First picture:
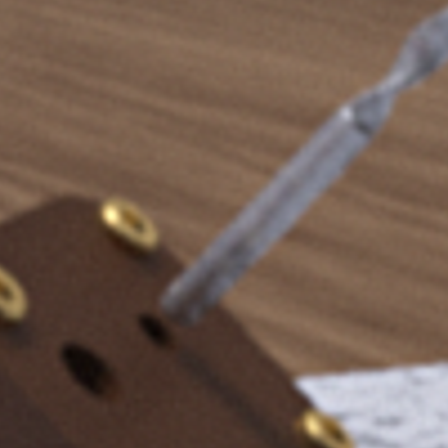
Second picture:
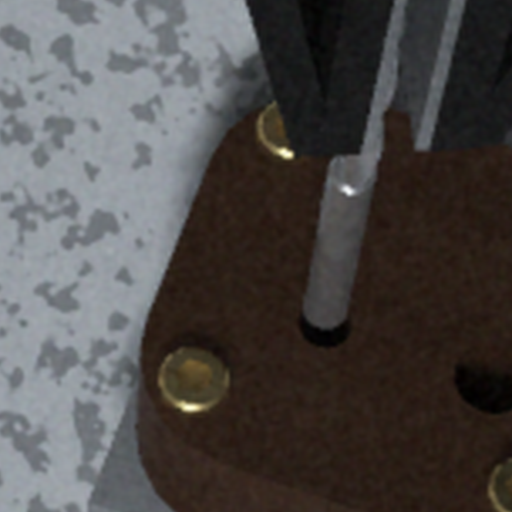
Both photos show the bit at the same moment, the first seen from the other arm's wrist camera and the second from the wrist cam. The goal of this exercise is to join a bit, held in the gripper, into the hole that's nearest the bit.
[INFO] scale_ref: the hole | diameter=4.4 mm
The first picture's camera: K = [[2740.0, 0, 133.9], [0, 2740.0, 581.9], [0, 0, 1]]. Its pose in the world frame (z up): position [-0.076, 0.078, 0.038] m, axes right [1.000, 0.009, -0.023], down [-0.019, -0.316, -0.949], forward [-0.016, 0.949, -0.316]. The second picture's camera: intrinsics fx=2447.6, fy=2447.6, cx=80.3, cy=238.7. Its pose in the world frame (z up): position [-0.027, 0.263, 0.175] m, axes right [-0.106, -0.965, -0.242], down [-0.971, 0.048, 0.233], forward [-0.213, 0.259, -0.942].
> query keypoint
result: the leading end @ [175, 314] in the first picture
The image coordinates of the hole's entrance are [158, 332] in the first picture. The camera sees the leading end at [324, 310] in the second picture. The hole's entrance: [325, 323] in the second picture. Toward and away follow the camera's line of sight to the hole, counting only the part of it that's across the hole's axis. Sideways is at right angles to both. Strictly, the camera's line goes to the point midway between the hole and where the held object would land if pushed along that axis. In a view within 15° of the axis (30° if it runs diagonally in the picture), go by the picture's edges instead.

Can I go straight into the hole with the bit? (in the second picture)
Yes. It's lined up and straight, so push it straight in.
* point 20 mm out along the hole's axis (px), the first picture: [320, 162]
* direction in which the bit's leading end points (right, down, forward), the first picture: [-0.62, 0.62, 0.48]
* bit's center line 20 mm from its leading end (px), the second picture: [349, 188]
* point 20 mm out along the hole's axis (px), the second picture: [349, 203]
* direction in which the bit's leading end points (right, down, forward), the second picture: [0.00, 0.47, 0.88]
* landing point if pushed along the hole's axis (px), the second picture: [322, 322]
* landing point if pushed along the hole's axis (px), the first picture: [158, 331]
